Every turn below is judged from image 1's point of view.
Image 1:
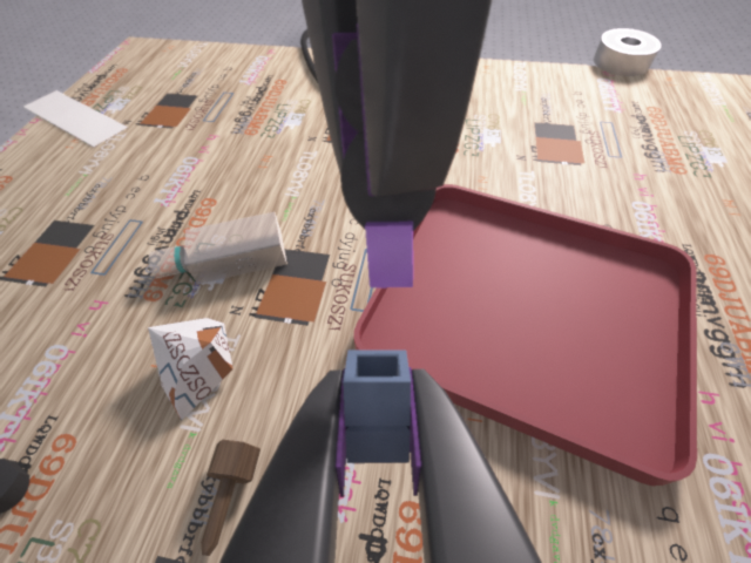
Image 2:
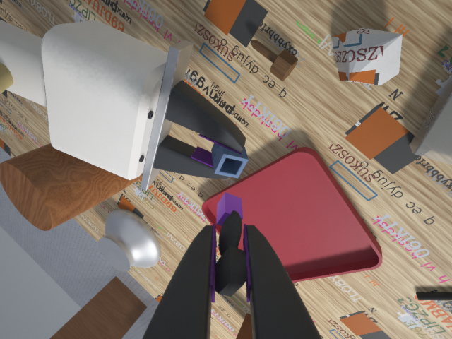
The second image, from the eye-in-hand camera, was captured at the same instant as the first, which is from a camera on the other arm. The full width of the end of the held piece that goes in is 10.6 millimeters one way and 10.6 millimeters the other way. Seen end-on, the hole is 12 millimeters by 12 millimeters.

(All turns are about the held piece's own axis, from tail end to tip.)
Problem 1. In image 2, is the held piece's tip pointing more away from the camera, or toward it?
Away
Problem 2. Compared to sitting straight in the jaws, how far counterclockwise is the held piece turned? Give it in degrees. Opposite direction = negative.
-28
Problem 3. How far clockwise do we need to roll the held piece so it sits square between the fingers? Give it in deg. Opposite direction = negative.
-28
